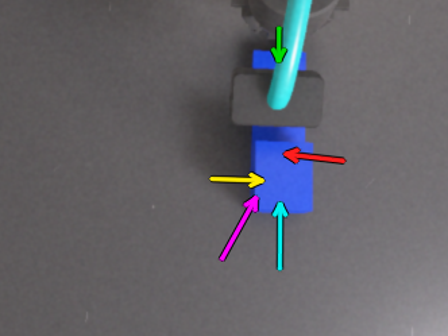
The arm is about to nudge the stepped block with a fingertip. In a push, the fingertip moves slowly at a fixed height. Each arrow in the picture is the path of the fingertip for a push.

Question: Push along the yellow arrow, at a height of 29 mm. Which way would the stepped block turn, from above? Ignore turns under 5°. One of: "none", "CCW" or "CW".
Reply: CCW
